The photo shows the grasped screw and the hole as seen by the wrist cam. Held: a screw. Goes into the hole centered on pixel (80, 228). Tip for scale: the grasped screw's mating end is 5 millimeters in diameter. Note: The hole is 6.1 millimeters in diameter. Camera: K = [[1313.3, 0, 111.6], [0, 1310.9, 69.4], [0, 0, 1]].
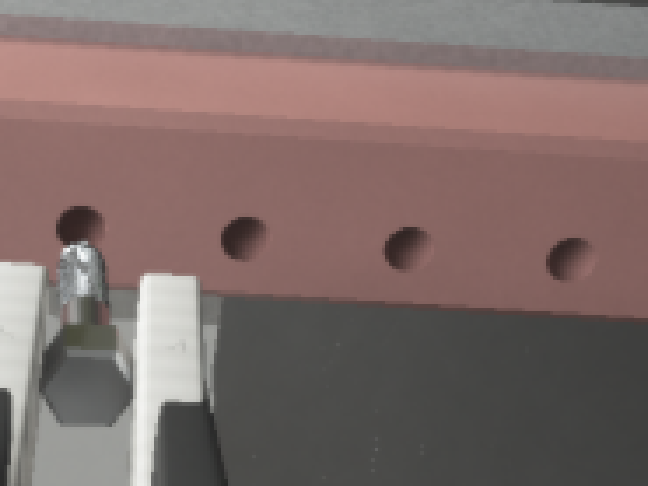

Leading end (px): (81, 263)
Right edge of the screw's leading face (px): (105, 264)
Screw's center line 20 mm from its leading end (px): (87, 372)
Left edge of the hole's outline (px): (55, 227)
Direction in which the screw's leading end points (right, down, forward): [-0.05, -0.34, 0.94]
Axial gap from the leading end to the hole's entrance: 22 mm
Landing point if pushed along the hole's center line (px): (85, 175)
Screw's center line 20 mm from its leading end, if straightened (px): (77, 372)
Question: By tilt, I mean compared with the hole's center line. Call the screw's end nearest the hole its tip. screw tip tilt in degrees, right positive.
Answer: -2.7
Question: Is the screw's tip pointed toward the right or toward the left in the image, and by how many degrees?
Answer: Toward the left, 2.7°
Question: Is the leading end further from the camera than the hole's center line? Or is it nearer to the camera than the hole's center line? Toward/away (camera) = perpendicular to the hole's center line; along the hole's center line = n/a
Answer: Nearer
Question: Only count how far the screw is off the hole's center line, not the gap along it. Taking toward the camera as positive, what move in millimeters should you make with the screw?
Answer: -7 mm
